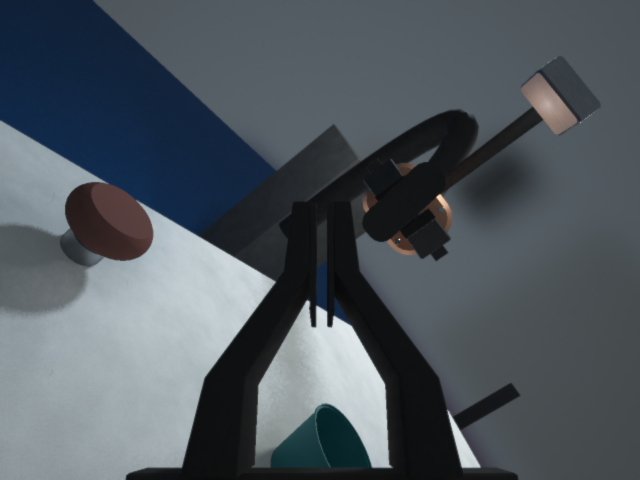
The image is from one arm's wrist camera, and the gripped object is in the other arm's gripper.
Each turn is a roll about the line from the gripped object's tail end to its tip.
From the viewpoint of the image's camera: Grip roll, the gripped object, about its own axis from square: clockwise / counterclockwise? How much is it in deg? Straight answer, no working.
counterclockwise, 6°
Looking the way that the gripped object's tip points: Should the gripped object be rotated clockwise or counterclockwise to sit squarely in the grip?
counterclockwise
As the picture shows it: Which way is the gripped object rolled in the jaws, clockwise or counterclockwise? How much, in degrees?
counterclockwise, 6°
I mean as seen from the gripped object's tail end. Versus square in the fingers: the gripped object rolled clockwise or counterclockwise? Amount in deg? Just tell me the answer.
clockwise, 6°
